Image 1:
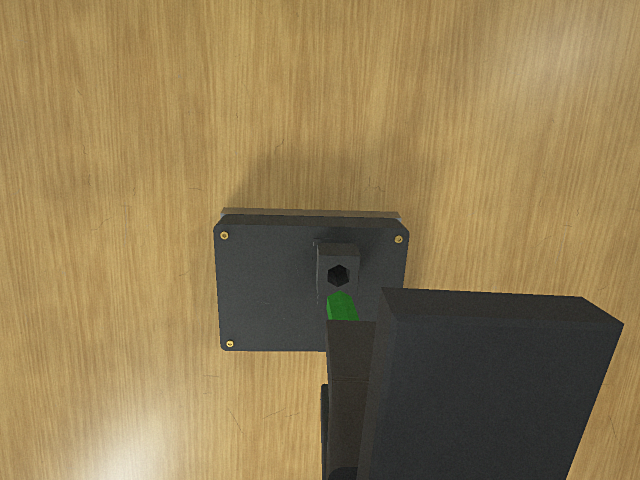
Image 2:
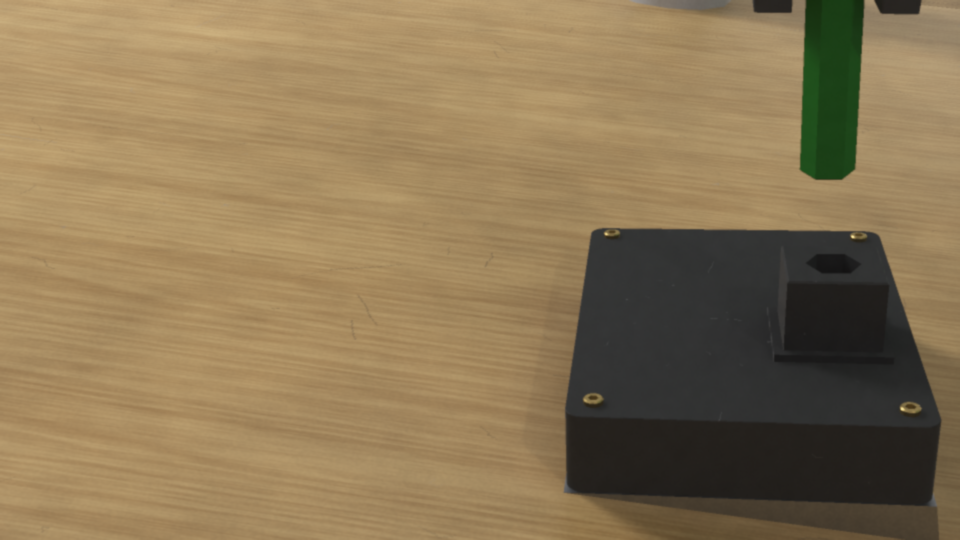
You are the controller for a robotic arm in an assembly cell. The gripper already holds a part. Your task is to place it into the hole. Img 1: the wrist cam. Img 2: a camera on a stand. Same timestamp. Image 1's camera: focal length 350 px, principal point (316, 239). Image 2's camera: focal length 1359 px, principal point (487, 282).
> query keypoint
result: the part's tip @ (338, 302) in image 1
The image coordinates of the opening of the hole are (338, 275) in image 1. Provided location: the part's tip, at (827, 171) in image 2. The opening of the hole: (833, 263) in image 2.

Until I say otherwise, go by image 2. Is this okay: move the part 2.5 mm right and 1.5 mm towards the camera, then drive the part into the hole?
Not yet. Tilt the part's back end 3 deg away from the camera, pivoting on its tip. Then make that move, and push it straight in.
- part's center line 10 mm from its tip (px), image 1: (342, 315)
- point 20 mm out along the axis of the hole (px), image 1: (343, 297)
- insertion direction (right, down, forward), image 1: [-0.04, -0.33, 0.94]
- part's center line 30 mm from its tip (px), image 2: (833, 29)
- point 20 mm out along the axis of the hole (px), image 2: (840, 173)
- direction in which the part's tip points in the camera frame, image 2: [0.07, 0.88, 0.46]
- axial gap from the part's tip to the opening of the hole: 19.9 mm
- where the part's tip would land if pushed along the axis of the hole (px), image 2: (821, 259)
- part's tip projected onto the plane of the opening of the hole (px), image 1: (334, 280)

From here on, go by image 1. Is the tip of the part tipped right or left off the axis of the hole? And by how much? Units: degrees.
left, 2 deg
